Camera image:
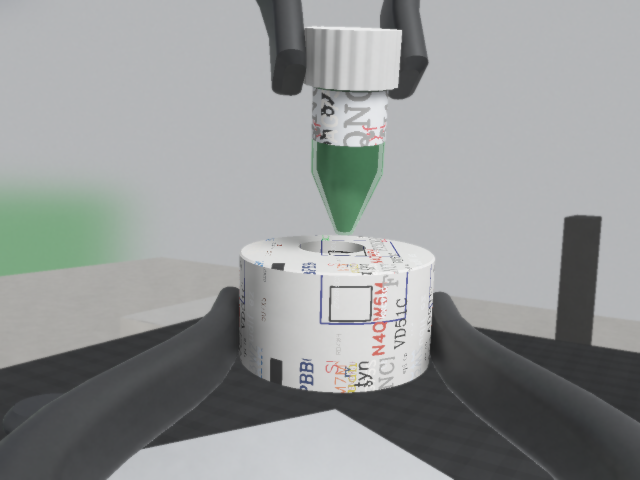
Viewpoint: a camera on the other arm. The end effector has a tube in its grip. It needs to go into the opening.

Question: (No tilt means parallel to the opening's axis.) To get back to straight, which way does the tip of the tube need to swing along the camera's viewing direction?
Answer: Toward the camera
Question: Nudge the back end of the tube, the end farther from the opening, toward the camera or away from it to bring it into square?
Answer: Away from it
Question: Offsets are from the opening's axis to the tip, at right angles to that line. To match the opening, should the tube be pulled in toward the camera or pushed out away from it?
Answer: Pushed out
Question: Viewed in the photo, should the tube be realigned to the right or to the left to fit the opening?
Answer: Left
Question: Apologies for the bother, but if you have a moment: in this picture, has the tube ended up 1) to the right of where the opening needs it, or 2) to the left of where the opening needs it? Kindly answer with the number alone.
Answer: 1
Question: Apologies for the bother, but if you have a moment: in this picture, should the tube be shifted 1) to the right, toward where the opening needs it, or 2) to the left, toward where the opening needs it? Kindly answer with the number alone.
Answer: 2
